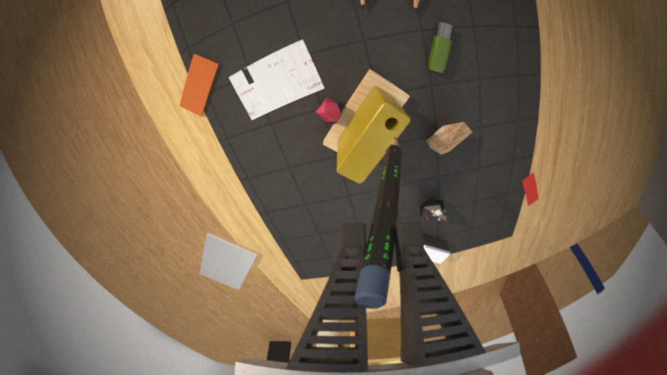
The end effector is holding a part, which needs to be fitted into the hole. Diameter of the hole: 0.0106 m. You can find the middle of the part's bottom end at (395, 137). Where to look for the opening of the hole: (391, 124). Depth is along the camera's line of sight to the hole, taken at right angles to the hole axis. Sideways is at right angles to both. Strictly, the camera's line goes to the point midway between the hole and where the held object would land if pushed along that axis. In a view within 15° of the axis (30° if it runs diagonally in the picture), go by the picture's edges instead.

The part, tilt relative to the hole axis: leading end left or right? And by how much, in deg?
Right, 12.0°

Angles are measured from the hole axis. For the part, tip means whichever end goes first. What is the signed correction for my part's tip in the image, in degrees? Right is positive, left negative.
-12.0°

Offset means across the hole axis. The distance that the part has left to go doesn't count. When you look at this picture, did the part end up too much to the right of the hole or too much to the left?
left

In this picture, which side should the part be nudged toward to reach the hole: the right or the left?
It should be nudged toward the right.

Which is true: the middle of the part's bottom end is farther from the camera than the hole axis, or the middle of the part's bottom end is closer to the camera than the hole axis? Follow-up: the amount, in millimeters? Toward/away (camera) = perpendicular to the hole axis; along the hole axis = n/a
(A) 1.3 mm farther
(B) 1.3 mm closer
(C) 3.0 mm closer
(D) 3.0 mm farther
D

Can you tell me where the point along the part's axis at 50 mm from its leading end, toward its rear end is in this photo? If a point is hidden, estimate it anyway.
(390, 176)

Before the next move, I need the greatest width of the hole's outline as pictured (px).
14 px

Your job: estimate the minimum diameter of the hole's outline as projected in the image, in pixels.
13 px

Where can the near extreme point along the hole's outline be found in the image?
(388, 118)

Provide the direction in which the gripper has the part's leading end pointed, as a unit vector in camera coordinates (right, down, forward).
[0.26, -0.57, 0.78]

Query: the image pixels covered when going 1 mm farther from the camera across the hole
1.2

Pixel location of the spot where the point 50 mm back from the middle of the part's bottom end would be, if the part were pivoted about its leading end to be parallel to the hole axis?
(413, 177)

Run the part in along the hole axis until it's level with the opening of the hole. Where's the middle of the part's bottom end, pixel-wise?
(390, 128)

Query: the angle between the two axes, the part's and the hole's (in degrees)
13.7°
